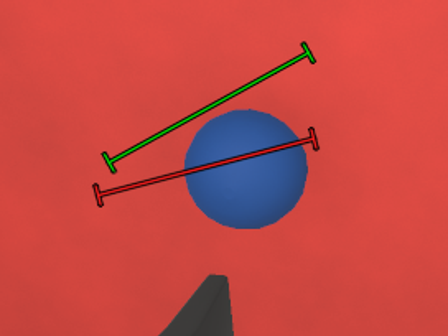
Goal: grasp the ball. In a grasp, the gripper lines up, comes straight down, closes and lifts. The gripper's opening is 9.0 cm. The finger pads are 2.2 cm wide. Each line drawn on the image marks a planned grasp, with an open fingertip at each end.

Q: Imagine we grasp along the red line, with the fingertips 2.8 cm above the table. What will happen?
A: It's held firmly, and lifts cleanly.
